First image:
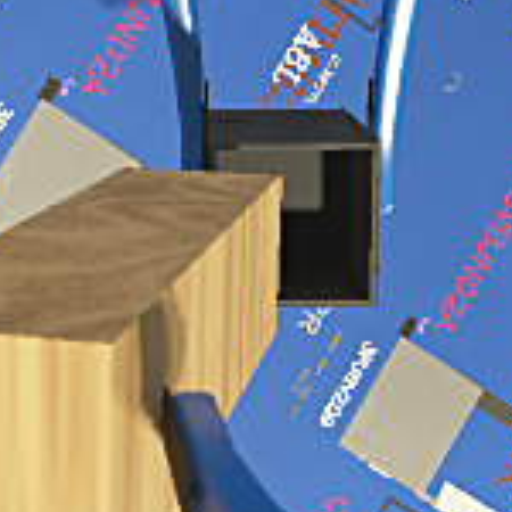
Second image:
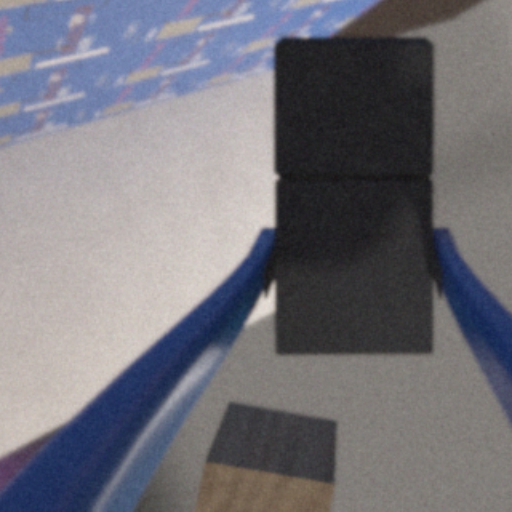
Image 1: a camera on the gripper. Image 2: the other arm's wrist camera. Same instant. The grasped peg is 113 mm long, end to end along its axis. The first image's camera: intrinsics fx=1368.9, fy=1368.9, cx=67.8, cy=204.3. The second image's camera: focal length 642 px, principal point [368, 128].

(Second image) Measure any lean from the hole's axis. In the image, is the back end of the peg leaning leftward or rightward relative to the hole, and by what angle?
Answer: Leftward, 11°
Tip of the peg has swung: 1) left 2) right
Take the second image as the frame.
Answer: 2
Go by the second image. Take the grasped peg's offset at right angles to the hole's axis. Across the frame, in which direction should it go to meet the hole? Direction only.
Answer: right
